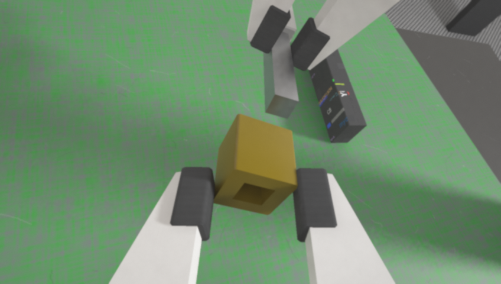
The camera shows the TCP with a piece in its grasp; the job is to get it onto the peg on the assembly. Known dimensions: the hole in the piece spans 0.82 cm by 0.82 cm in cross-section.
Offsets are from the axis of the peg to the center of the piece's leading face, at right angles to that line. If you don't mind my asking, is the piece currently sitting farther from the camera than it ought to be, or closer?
farther

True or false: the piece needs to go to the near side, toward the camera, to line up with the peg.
True

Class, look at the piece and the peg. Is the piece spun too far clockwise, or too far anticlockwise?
clockwise

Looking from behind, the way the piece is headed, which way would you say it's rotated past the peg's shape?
Clockwise.

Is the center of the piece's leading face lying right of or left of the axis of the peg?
Left

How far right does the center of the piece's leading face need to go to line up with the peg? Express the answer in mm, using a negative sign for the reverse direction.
9

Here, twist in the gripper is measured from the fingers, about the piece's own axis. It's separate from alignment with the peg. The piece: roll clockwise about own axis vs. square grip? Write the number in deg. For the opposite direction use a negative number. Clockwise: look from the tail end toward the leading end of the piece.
24

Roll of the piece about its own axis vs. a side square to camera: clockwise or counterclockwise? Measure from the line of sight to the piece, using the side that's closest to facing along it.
Clockwise

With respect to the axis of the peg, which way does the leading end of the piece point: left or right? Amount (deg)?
0°

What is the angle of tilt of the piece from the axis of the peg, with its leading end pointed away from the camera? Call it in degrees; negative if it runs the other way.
0

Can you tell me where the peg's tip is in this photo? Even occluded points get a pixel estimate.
(281, 107)

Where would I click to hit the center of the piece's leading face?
(254, 140)

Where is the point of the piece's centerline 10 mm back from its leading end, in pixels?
(253, 167)

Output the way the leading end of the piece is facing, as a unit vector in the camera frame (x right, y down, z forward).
[0.01, -0.75, 0.66]

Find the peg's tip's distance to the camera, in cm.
8.7 cm

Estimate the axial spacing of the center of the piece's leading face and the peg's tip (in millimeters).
10

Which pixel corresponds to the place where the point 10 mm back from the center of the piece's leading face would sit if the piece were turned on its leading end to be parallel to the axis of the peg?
(253, 167)

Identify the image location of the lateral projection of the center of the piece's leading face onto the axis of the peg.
(283, 130)
